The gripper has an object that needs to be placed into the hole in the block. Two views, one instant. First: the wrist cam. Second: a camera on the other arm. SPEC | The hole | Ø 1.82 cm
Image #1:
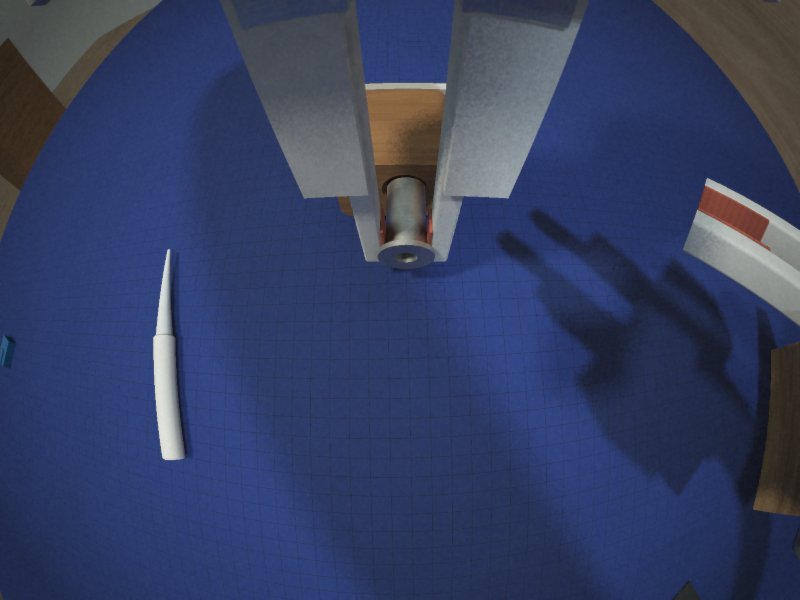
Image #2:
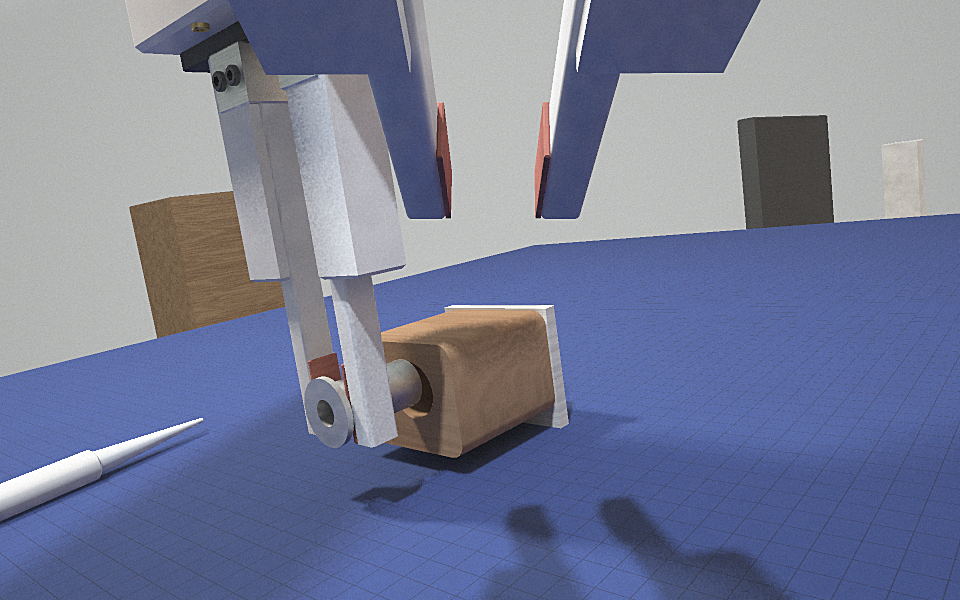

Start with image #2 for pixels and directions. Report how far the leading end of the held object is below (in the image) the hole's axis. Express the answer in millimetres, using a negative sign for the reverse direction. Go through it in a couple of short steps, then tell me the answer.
Leading end at (405, 382), hole at (412, 390)
Gap along the axis ≈ 2.6 mm
Pushed straight in, it lands at (411, 380)
Its miss has a component of 10.3 px up in the image
Scale that way ≈ 3.05 px/mm
Offset = 10.3 / 3.05 = 3.4 mm
So: -3.4

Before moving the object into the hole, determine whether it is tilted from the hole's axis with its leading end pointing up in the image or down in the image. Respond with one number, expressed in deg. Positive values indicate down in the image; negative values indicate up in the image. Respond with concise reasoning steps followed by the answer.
Leading end at (405, 382)
30 mm back along its center line: (329, 411)
If it were straight, that would be at (329, 411)
The difference has a component of 0.0 px down in the image
At about 3.41 px/mm, that's 0.0 / 3.41 = 0.0 mm
Its tail end leans asin(0.0 / 30) = 0° that way
So: 0

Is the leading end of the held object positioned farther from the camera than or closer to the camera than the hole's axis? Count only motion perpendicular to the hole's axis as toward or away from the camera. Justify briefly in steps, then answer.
Image #2: leading end at (405, 382), hole at (412, 390)
Image #1: leading end at (406, 189), hole at (405, 189)
Let g be the gap along the axis, d the offset away from image #2's camera, and s the offset downward in image #2
s ≈ -3.4 mm
In image #2 it looks 1.0 mm out along the axis: 0.79 g + 0.62 d + 0.01 s = 1.0
In image #1 it looks 0.5 mm across the axis (right is positive): -0.95 d + 0.32 s = 0.5
Solving: g = 2.6 mm, d = -1.7 mm
So: closer
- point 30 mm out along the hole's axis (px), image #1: (405, 252)
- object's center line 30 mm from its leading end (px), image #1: (406, 254)
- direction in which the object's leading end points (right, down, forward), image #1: [0.01, -0.95, 0.30]
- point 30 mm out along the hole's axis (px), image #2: (338, 420)
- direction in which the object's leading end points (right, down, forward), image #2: [0.67, -0.20, 0.72]
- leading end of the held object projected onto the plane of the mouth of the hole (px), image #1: (406, 184)

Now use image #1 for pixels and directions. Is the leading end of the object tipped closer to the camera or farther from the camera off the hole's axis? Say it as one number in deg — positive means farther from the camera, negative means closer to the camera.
0

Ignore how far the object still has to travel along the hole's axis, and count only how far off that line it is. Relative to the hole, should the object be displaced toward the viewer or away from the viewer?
Away from the viewer
